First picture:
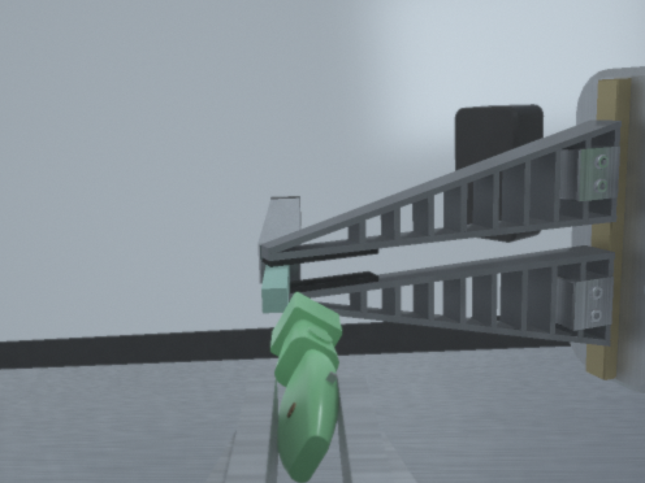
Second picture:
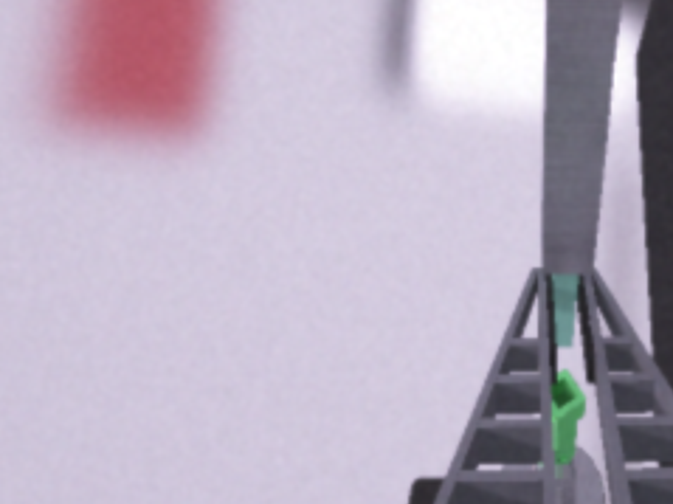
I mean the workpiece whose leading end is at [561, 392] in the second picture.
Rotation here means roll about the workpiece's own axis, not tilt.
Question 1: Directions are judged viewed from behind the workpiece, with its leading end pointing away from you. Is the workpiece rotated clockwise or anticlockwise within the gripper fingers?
clockwise
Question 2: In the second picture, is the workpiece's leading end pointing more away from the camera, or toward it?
toward
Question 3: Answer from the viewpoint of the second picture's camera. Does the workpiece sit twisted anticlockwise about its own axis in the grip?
yes
